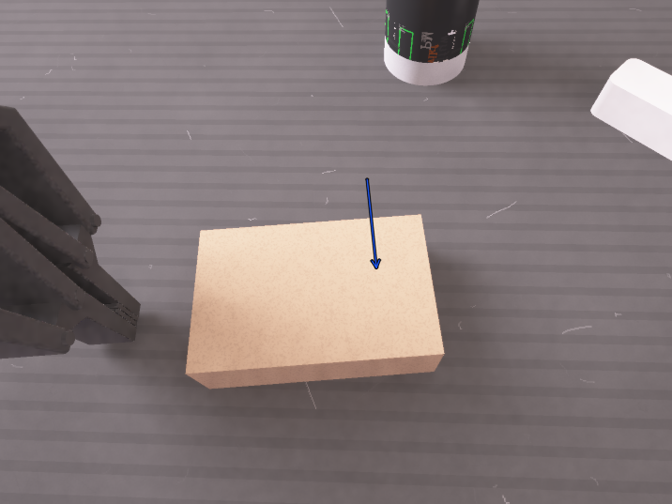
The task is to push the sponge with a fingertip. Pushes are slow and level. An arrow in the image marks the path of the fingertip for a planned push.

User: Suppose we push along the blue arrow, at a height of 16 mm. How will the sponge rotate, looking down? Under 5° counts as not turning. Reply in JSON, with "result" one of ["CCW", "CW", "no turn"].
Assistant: {"result": "CW"}

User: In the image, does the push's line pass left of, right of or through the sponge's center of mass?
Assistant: Right of it

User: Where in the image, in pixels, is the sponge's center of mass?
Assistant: (316, 300)

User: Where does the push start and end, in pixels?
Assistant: From (367, 179) to (376, 267)
